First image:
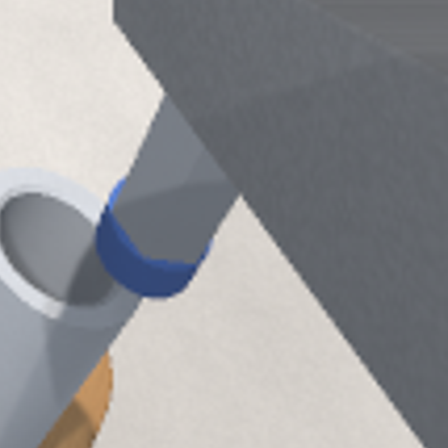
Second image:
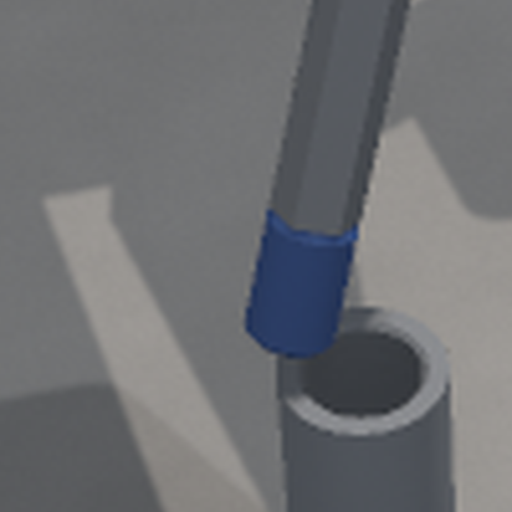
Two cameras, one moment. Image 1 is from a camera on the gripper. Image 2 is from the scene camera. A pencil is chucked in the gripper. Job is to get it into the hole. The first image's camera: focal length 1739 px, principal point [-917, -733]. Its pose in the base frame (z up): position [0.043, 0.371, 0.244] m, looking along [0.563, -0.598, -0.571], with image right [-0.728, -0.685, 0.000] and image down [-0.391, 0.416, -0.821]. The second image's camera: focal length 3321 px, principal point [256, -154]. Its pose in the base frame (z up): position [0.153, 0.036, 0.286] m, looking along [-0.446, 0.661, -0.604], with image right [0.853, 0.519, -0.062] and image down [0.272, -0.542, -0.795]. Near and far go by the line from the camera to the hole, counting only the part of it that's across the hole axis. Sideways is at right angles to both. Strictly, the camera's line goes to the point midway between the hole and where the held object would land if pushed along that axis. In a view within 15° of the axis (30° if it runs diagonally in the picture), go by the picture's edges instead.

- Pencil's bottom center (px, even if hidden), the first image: [142, 253]
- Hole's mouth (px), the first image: [57, 244]
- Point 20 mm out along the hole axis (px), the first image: [120, 146]
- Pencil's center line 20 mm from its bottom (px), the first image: [170, 201]
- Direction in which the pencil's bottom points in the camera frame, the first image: [0.29, 0.65, 0.70]
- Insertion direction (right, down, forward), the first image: [0.00, 0.82, 0.57]
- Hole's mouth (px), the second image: [362, 369]
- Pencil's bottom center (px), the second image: [287, 338]
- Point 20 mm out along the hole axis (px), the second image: [353, 220]
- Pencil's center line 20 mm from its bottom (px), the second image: [326, 159]
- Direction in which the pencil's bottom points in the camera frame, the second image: [-0.18, 0.91, 0.37]
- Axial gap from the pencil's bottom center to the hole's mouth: 3 mm
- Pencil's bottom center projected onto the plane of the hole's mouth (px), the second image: [289, 363]
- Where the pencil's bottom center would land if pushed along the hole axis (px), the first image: [131, 269]

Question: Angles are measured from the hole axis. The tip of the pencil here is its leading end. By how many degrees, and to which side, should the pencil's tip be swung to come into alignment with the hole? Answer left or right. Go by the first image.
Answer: 2 degrees, left

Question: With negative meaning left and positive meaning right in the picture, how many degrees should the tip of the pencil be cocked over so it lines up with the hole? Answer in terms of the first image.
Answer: -2°

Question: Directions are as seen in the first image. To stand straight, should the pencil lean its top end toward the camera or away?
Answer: away

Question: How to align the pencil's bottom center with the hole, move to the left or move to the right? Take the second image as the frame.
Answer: Right

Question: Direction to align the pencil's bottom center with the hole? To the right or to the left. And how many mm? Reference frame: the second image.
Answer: 7 mm right
